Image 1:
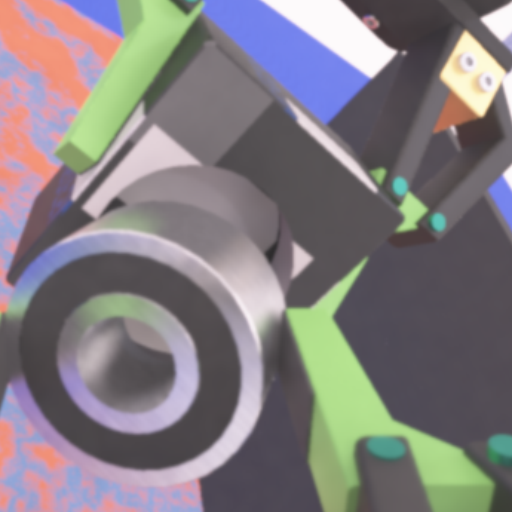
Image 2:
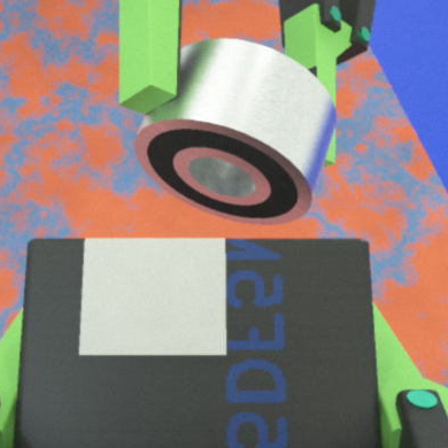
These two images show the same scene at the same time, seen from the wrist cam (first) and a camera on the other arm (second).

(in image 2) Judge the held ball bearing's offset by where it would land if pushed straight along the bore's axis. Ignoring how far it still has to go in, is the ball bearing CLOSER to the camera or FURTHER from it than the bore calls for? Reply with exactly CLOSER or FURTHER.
FURTHER

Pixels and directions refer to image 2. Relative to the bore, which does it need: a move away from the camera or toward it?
toward

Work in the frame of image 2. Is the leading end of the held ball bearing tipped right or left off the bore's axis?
Left

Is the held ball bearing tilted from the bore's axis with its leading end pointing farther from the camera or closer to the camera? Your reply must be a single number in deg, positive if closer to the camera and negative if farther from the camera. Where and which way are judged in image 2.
7

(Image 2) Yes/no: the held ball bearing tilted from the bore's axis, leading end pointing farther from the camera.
No
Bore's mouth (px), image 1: [190, 265]
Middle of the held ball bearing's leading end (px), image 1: [166, 318]
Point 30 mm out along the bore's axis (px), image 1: [197, 330]
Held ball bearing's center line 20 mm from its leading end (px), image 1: [132, 358]
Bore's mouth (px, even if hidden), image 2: [198, 285]
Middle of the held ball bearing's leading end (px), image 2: [221, 178]
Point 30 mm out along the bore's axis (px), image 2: [199, 166]
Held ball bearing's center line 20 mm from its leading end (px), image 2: [245, 114]
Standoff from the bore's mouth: 28.2 mm
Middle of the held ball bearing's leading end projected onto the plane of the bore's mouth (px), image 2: [221, 287]
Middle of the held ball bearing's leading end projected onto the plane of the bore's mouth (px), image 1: [163, 259]
